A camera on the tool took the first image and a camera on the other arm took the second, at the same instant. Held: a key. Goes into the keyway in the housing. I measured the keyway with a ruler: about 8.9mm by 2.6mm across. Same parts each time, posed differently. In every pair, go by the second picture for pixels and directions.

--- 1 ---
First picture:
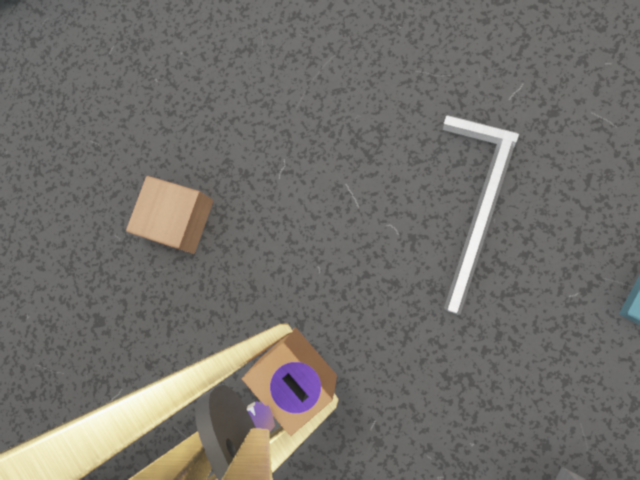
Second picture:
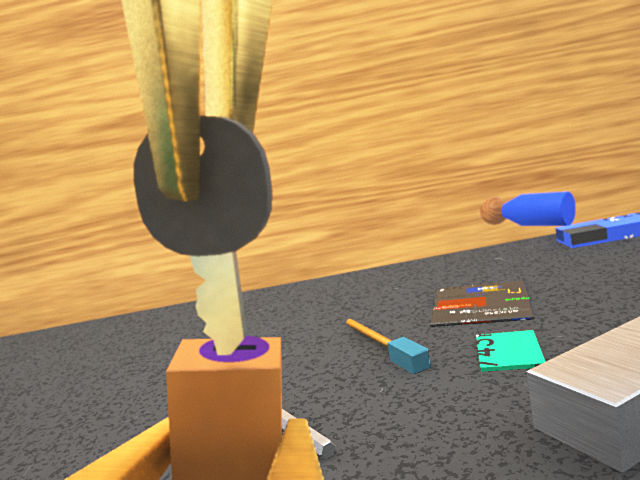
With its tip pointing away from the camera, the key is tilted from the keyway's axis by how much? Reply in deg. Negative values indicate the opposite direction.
-1
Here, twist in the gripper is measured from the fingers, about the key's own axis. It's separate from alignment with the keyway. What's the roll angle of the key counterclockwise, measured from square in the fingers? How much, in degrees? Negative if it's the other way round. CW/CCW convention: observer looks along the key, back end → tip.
27
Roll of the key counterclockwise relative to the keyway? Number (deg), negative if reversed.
-14
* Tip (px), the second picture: (226, 352)

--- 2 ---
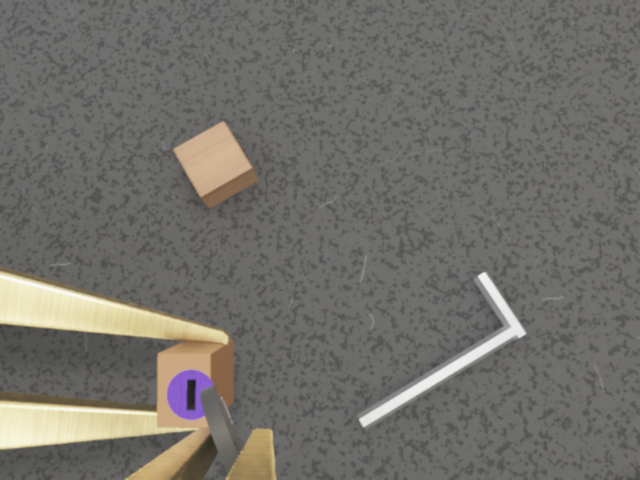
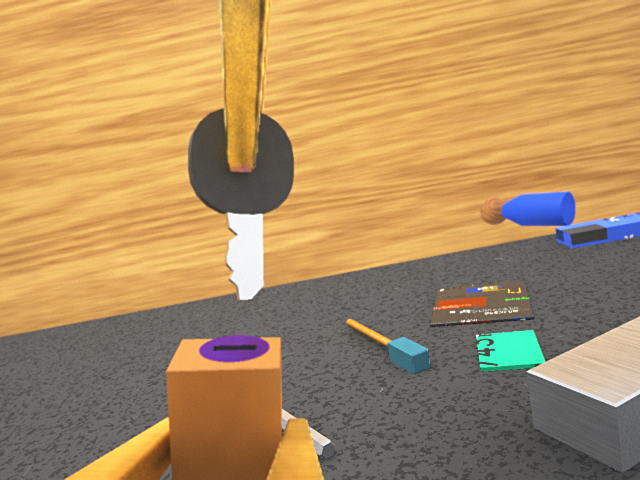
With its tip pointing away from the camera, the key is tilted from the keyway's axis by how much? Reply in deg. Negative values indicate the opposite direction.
-16
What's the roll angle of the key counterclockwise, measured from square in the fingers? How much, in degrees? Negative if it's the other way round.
23
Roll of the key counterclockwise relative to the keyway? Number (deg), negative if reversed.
22
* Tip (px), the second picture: (244, 299)

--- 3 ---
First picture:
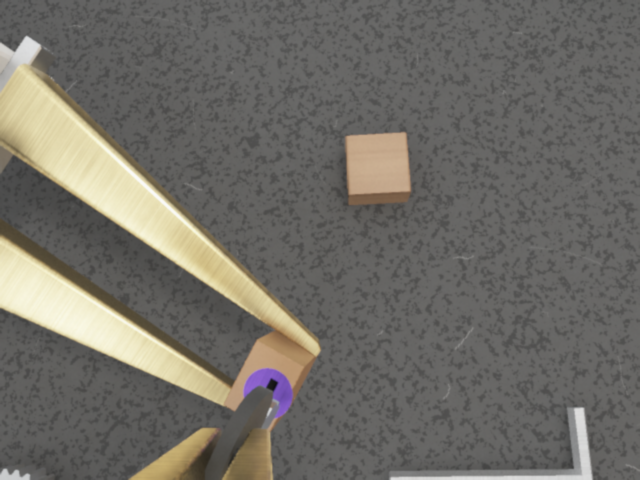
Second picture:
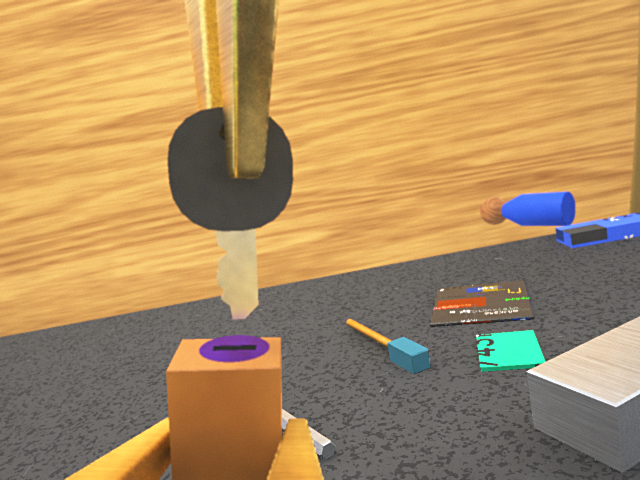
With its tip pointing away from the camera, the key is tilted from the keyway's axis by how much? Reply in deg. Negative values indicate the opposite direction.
2
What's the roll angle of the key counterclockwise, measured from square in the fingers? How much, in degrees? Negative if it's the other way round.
-25
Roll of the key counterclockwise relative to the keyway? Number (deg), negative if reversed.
4
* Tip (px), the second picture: (238, 317)

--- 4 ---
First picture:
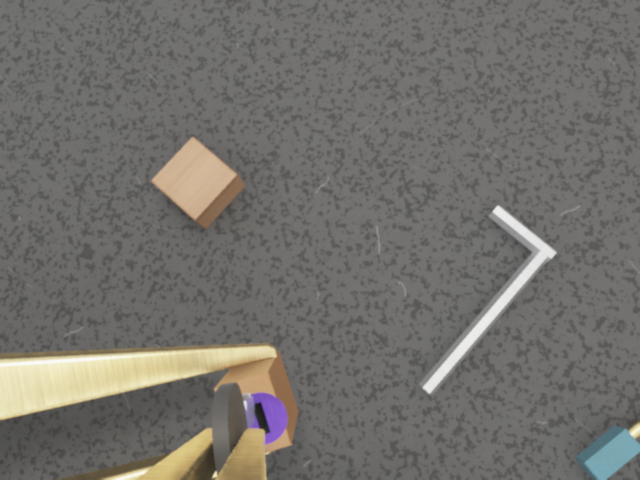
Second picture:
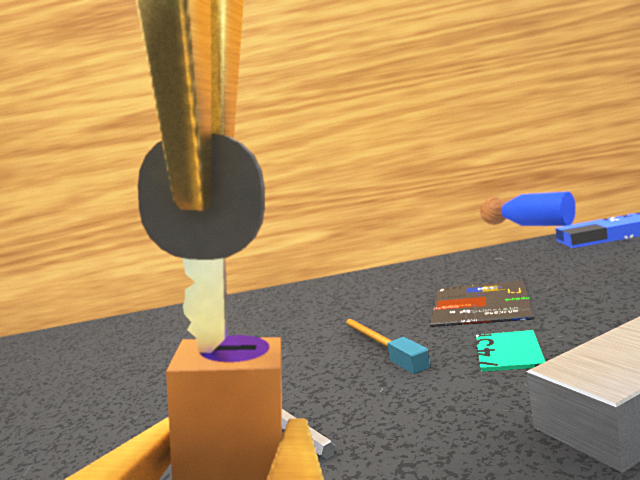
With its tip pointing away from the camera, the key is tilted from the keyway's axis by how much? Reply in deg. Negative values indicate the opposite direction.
-2
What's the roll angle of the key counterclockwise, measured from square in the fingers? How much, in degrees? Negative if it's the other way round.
8
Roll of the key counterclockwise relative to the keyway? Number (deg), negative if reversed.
-10
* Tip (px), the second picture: (206, 350)

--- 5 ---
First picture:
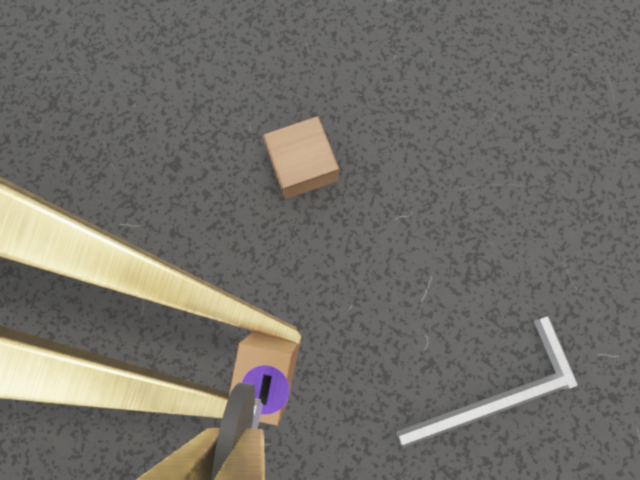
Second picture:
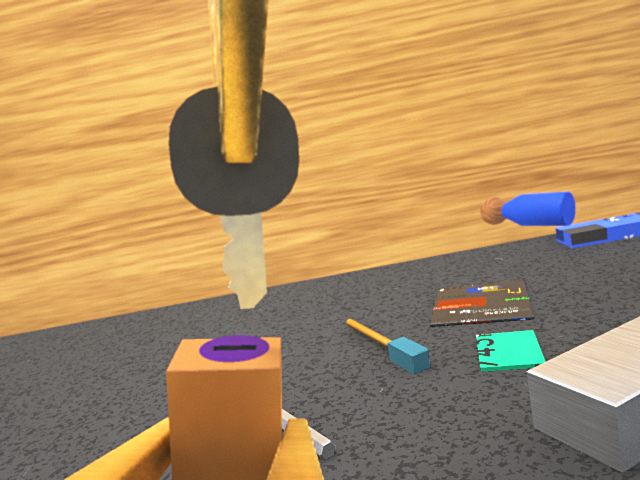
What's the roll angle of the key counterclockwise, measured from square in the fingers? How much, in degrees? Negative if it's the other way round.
-8
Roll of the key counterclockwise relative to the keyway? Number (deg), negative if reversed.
3
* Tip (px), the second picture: (247, 306)
